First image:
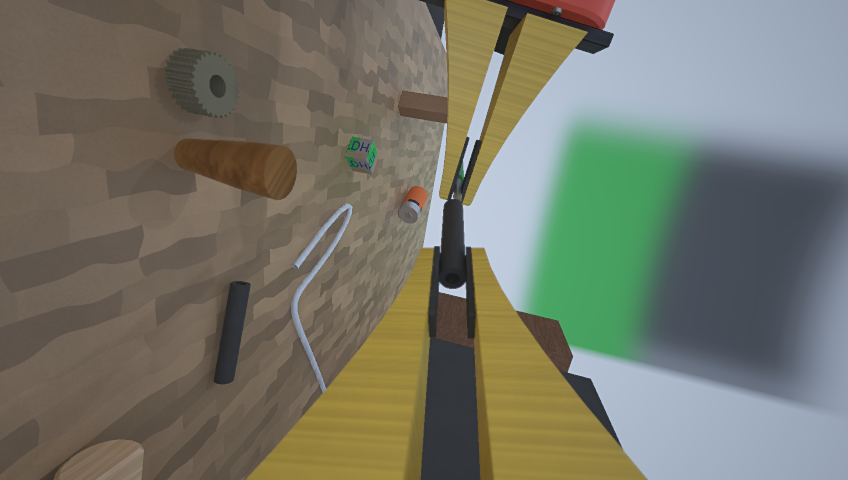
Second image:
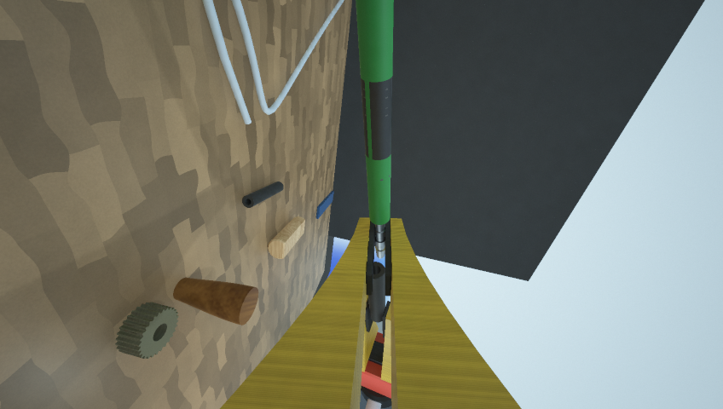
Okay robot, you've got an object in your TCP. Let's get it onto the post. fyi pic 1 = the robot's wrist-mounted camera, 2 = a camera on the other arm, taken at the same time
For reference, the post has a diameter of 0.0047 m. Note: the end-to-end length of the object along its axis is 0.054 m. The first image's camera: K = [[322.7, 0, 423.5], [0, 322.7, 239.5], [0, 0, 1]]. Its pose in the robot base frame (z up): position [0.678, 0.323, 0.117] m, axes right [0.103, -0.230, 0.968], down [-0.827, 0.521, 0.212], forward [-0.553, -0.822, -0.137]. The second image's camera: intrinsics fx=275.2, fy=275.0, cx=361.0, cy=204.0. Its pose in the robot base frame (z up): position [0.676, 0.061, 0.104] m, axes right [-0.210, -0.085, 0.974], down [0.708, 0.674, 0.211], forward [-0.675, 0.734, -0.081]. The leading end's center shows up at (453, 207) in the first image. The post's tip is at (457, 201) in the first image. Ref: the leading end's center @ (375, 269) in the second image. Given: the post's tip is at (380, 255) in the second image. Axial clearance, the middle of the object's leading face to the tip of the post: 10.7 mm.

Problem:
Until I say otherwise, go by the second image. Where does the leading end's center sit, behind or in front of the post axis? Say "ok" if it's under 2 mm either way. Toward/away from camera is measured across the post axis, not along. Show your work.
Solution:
The second image: leading end at (375, 269), post at (380, 255)
The first image: leading end at (453, 207), post at (457, 201)
Let g be the gap along the axis, d the offset away from the second image's camera, and s the offset to the right in the second image
s ≈ -2.7 mm
In the second image it looks 7.1 mm out along the axis: 0.56 g - 0.83 d - 0.02 s = 7.1
In the first image it looks 2.8 mm out along the axis: 0.45 g + 0.83 d + 0.32 s = 2.8
Solving: g = 10.6 mm, d = -1.3 mm
Answer: ok
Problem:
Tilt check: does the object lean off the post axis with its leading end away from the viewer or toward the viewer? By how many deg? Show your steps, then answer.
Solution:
Leading end at (375, 269)
50 mm back along its center line: (377, 312)
If it were straight, that would be at (377, 312)
The difference has a component of 0.0 px toward the viewer
At about 1.59 px/mm, that's 0.0 / 1.59 = 0.0 mm
Its back end leans asin(0.0 / 50) = 0° that way
Answer: 0°
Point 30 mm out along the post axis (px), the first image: (457, 232)
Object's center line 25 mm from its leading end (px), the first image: (452, 234)
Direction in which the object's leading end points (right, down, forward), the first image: [0.08, -0.55, 0.83]
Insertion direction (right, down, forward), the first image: [0.08, -0.55, 0.83]
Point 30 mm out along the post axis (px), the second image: (381, 286)
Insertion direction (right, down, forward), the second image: [-0.06, -0.70, -0.71]
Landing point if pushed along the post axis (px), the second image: (374, 257)
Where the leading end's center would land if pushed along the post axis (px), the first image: (453, 197)
